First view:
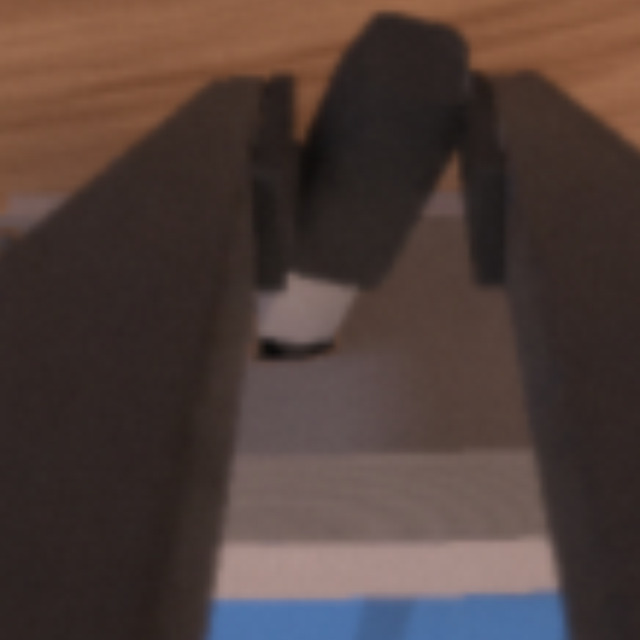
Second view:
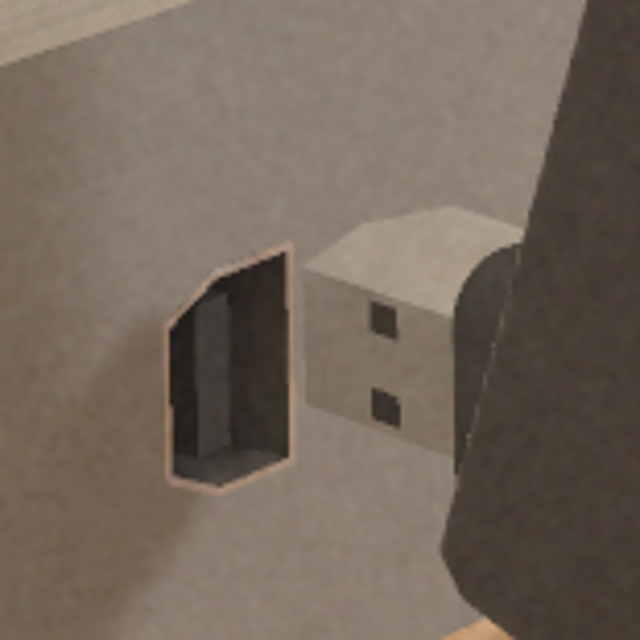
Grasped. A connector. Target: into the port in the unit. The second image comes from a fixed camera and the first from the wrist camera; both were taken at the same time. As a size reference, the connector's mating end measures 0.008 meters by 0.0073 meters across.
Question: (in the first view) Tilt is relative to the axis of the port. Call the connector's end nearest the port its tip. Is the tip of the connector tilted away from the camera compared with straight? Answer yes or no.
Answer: yes
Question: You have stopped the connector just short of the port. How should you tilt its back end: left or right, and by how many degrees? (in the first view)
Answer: Left, 19°
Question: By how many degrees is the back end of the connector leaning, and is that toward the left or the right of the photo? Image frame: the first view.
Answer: 19°, toward the right.
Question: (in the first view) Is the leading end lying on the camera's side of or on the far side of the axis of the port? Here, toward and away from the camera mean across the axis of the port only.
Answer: Camera's side
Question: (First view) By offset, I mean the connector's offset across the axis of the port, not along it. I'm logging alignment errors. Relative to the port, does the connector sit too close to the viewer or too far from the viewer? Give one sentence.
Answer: It sits too close to the viewer.
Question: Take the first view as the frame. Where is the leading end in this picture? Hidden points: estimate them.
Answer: (294, 311)
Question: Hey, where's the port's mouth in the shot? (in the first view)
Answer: (295, 327)
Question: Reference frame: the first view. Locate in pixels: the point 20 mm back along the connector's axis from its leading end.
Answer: (357, 184)
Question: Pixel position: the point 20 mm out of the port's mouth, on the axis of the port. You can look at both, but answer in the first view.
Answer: (284, 198)
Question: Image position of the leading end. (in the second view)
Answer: (375, 317)
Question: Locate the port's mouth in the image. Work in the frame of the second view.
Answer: (229, 378)
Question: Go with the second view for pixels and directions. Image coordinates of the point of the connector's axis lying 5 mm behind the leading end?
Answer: (450, 343)
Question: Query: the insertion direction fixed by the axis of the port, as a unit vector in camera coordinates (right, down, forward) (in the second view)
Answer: [-0.81, -0.12, 0.57]
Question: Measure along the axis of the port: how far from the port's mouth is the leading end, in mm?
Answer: 7.5 mm
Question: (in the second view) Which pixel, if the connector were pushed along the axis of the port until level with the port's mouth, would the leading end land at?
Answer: (222, 289)
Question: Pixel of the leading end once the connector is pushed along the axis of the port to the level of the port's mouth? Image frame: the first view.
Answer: (298, 357)
